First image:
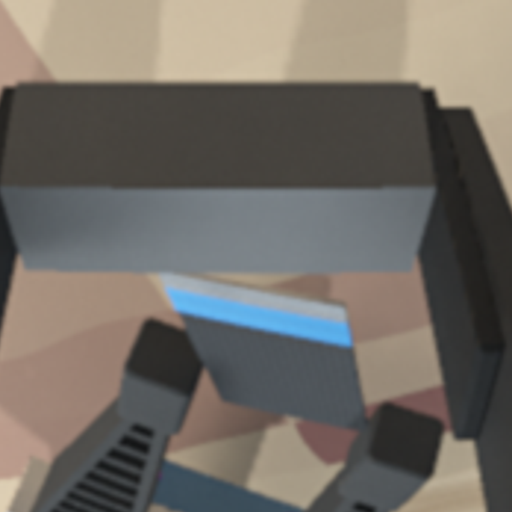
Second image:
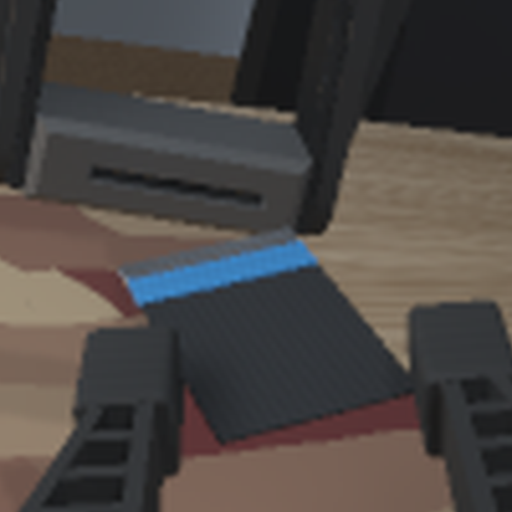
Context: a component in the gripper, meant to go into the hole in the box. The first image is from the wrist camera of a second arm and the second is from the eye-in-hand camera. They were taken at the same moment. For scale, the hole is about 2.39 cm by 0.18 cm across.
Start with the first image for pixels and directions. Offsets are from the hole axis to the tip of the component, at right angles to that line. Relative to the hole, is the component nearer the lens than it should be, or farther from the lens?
Farther

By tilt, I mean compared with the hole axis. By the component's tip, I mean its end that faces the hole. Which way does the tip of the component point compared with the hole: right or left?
Left

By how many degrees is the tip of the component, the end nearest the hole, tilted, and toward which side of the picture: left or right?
11° to the left

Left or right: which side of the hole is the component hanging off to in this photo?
right

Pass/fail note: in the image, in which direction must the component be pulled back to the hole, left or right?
Left
